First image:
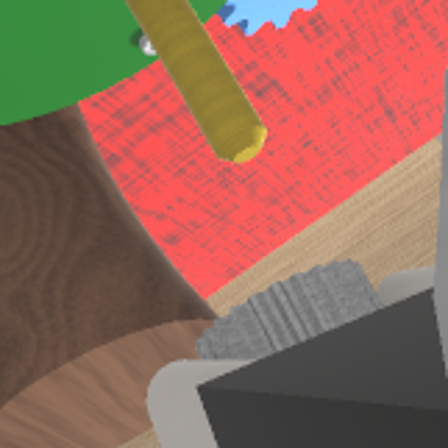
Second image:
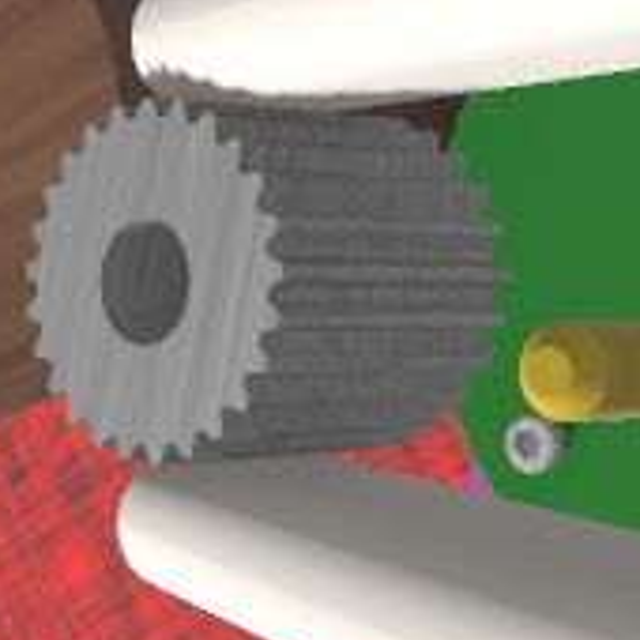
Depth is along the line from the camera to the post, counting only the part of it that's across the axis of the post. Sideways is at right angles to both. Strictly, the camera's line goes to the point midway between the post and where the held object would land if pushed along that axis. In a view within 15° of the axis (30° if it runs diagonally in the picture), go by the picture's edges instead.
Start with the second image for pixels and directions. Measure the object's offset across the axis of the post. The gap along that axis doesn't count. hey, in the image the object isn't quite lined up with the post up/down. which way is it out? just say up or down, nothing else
up
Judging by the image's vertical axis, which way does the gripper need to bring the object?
Down
